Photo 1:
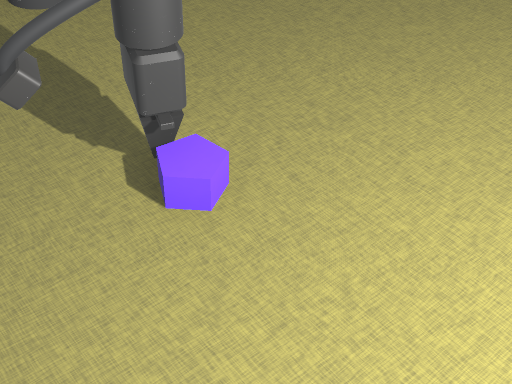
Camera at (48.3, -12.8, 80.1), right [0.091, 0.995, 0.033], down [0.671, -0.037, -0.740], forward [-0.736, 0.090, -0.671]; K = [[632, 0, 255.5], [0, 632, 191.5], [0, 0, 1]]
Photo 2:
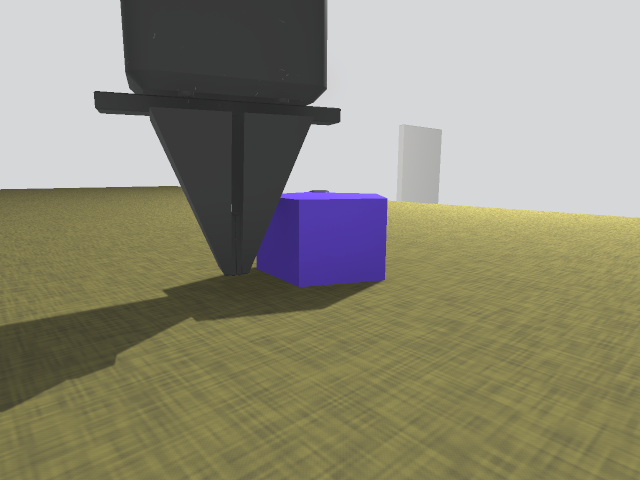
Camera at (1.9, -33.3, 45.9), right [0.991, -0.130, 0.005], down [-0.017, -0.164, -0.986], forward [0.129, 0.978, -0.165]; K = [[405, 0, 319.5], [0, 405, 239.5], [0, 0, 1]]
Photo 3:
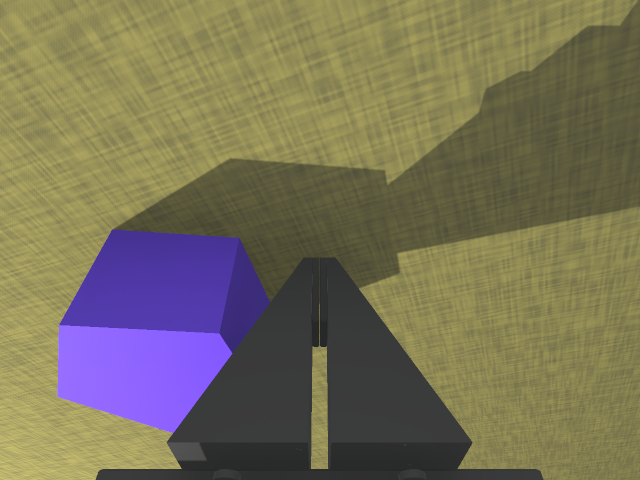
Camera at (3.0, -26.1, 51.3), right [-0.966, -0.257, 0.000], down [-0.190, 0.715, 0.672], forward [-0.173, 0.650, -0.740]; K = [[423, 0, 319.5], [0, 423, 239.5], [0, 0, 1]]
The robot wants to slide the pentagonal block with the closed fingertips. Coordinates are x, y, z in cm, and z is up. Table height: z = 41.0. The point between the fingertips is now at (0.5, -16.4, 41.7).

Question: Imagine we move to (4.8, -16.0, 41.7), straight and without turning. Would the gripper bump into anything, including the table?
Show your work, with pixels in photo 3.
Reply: Path of the gripper's tip: (319, 270) to (181, 253)
Height above the table: 0.7 cm to 0.7 cm
After 0.6 cm, a finger hits the pentagonal block at (244, 372).
Answer: Yes.
